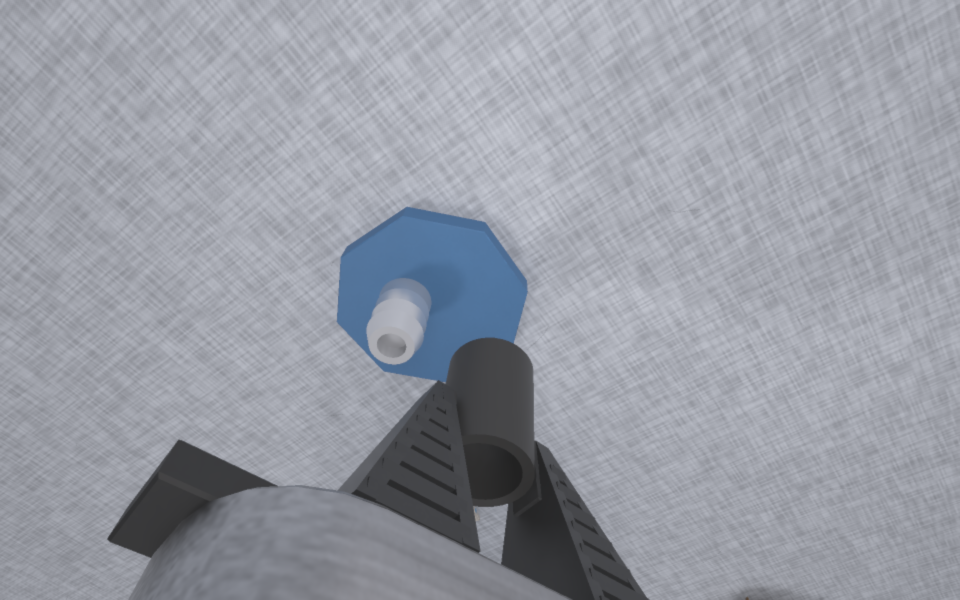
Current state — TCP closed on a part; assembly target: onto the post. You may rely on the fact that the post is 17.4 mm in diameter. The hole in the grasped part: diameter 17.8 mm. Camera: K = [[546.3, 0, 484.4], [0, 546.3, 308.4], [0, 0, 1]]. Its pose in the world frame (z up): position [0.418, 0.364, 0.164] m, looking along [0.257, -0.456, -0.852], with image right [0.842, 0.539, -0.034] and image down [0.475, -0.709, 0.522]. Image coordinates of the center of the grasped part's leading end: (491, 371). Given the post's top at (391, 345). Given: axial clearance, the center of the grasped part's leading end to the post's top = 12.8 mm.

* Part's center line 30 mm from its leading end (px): (483, 455)
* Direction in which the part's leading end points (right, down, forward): [0.07, -0.53, 0.84]
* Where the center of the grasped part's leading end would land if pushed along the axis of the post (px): (492, 344)
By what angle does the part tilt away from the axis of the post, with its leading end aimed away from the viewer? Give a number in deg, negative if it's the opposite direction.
-1
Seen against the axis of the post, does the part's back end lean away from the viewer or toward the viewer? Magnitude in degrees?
Away, 1 degree
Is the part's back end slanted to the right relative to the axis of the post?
No
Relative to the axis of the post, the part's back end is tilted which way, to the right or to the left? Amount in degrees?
Left, 2 degrees
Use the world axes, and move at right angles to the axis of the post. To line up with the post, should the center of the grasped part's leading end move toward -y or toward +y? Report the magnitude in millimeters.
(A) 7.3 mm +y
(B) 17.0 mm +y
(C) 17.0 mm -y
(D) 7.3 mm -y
C
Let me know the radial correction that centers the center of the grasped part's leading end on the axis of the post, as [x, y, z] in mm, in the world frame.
[-24.2, -17.0, 0.0]
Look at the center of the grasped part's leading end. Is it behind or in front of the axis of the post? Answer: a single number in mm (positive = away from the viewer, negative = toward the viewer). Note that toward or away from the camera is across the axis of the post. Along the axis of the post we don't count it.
-6.7
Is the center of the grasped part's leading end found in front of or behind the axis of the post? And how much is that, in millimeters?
In front, 6.7 mm
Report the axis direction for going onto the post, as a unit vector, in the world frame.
[0.00, 0.00, -1.00]
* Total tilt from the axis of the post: 2 degrees
